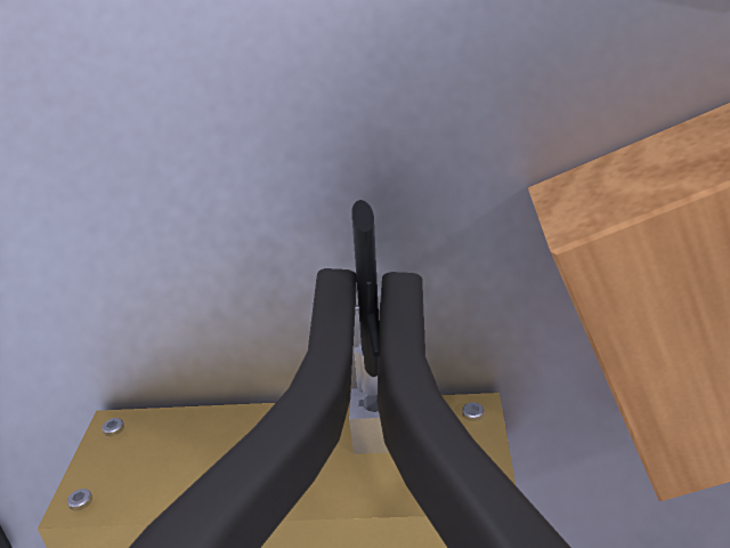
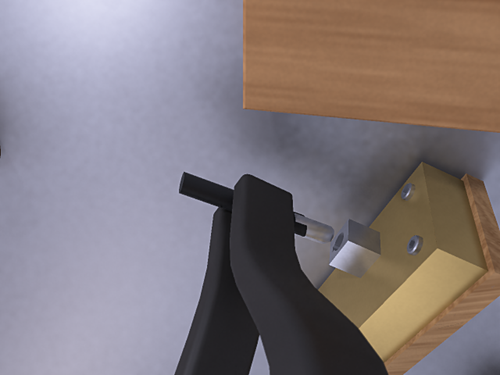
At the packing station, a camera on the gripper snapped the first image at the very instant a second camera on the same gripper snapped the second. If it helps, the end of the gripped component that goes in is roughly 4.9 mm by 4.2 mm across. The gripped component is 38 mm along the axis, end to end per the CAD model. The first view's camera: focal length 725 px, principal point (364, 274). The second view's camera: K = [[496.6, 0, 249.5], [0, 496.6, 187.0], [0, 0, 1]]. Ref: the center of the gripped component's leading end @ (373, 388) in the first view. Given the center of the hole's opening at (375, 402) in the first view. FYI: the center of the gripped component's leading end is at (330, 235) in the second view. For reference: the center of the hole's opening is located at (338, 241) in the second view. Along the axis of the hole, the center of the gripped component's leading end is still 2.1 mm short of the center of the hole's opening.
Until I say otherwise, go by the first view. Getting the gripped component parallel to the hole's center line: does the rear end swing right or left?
left

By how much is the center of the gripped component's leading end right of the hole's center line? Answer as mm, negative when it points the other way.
-0.2

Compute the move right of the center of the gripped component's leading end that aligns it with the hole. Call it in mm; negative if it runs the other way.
0.2

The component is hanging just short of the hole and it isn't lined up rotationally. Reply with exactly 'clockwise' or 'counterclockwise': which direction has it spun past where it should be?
counterclockwise

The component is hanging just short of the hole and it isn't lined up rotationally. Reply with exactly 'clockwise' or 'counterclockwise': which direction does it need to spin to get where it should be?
clockwise

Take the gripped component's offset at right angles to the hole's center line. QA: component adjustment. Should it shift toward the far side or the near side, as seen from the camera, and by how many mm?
Near side, 1.3 mm

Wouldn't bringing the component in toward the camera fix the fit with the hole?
Yes

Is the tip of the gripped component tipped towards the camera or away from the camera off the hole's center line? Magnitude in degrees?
away, 9°

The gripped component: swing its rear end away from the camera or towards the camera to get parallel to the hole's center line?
away
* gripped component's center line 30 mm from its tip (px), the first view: (365, 259)
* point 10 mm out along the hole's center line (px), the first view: (371, 358)
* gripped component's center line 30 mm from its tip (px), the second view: (215, 194)
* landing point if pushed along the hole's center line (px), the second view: (338, 238)
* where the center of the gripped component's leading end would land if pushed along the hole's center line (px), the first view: (374, 397)

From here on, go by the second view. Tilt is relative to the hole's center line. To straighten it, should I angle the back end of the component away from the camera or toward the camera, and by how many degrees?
Away from the camera, 9 degrees

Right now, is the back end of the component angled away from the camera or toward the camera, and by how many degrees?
Toward the camera, 9 degrees
